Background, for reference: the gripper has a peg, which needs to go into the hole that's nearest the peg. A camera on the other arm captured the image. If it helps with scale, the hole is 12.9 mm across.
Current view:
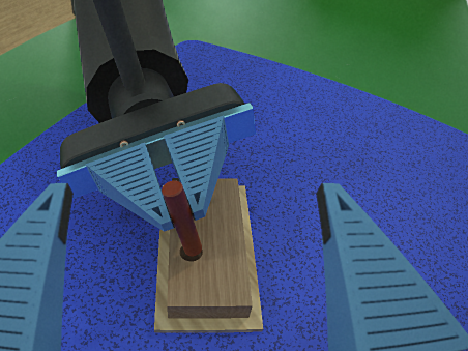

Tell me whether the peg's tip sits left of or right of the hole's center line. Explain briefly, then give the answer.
Tip at (193,249), hole at (191,251)
Gap along the axis ≈ 5.1 mm
Pushed straight in, it lands at (193,254)
Its miss has a component of 2.2 px right
Scale that way ≈ 1.81 px/mm
Offset = 2.2 / 1.81 = 1.2 mm
Answer: Right

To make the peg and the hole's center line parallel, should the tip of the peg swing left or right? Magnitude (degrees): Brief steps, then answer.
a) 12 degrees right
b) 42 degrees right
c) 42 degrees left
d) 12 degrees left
Tip at (193,249)
30 mm back along its center line: (181,214)
If it were straight, that would be at (194,211)
The difference has a component of 13.0 px left
At about 2.06 px/mm, that's 13.0 / 2.06 = 6.3 mm
Its upper end leans asin(6.3 / 30) = 12° that way, so its tip points right
Answer: d

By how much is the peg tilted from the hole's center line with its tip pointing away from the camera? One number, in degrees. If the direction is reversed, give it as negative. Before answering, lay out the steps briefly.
Tip at (193,249)
30 mm back along its center line: (181,214)
If it were straight, that would be at (194,211)
The difference has a component of 2.3 px toward the camera
At about 1.52 px/mm, that's 2.3 / 1.52 = 1.5 mm
Its upper end leans asin(1.5 / 30) = 3° that way, so its tip points away from the camera
Answer: 3

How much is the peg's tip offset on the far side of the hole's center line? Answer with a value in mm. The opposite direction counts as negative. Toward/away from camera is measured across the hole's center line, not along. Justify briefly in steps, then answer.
Tip at (193,249), hole at (191,251)
Gap along the axis ≈ 5.1 mm
Pushed straight in, it lands at (193,254)
Its miss has a component of 2.7 px toward the camera
Scale that way ≈ 1.44 px/mm
Offset = 2.7 / 1.44 = 1.9 mm
Answer: -1.9
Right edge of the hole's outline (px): (202,252)
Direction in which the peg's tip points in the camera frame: [0.19, 0.65, 0.73]
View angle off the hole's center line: 37 degrees
